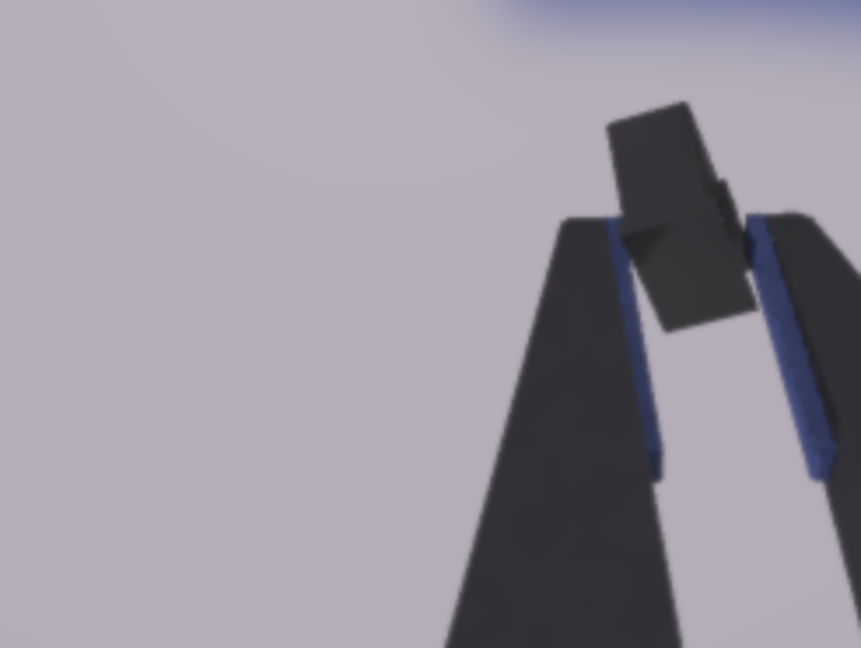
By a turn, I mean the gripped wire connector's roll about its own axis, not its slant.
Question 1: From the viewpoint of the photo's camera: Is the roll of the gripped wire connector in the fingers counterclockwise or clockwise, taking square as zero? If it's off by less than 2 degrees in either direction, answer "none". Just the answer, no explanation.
counterclockwise
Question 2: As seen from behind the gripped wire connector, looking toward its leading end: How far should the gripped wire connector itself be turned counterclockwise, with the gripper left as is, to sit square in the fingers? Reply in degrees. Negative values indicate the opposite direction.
-19
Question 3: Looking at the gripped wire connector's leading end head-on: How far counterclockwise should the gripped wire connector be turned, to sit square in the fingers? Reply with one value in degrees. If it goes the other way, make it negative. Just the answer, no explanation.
19
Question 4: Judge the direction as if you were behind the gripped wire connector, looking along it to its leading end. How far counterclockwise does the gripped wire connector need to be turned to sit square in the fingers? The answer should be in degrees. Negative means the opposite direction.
-19
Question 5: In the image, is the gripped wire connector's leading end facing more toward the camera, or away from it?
away
